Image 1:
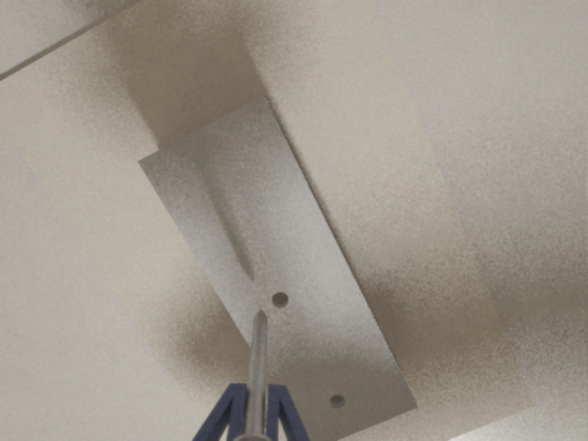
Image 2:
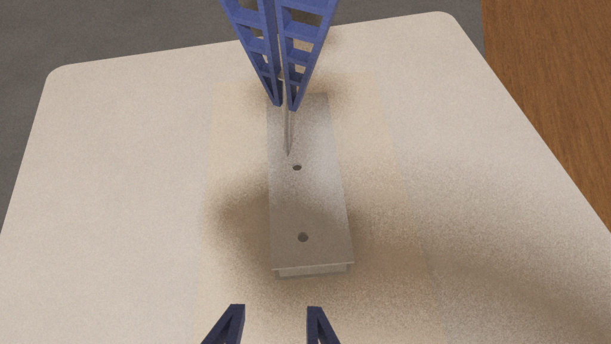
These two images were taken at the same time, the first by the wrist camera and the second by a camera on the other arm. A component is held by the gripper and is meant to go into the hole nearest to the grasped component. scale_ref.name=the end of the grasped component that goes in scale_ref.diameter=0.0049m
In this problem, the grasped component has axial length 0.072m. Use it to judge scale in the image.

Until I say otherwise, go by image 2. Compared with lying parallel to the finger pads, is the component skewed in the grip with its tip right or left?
left
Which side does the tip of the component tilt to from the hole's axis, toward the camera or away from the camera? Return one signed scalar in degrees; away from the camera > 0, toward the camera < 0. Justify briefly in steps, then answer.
If it were straight, the component would be seen about 36° from end-on
It's seen about 38° from end-on
Its tail end leans 38 - 36 = 2° away from the camera, so its tip points toward the camera
=> -2
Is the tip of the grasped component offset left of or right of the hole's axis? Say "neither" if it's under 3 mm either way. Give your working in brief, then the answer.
Tip at [287, 156], hole at [297, 166]
Gap along the axis ≈ 8.7 mm
Pushed straight in, it lands at [288, 163]
Its miss has a component of 8.4 px left
Scale that way ≈ 1.41 px/mm
Offset = 8.4 / 1.41 = 6.0 mm
=> left
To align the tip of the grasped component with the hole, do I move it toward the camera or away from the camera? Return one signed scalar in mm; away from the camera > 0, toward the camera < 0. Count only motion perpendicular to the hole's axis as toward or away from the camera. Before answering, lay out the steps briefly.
Image 2: tip at [287, 156], hole at [297, 166]
Image 1: tip at [261, 309], hole at [280, 300]
Let g be the gap along the axis, d the offset away from image 2's camera, and s the offset to the right in image 2
s ≈ -5.9 mm
In image 2 it looks 7.7 mm out along the axis: 0.55 g + 0.83 d + 0.02 s = 7.7
In image 1 it looks 3.8 mm out along the axis: 0.45 g - 0.77 d - 0.44 s = 3.8
Solving: g = 8.8 mm, d = 3.6 mm
=> -3.6
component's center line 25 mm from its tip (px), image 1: [259, 344]
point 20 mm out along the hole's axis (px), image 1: [279, 326]
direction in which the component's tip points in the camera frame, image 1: [-0.05, -0.23, 0.97]
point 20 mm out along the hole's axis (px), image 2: [295, 149]
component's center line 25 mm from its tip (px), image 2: [287, 132]
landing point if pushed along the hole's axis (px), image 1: [262, 299]
